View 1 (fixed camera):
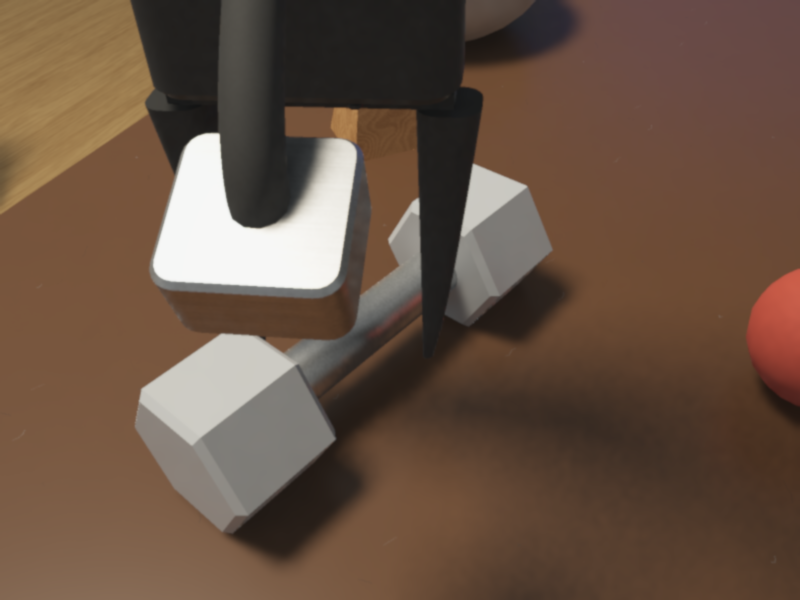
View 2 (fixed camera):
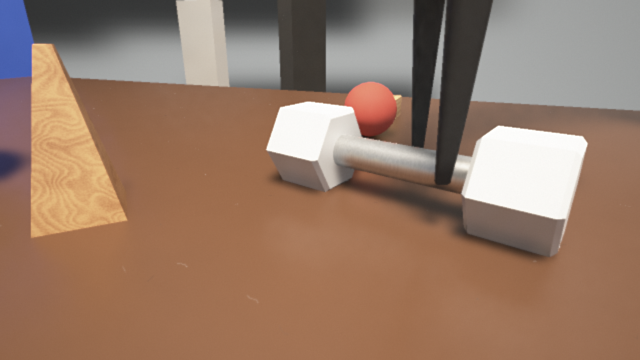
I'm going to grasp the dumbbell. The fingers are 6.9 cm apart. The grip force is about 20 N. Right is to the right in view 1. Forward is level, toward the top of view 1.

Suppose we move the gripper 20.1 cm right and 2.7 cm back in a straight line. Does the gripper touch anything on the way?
Yes
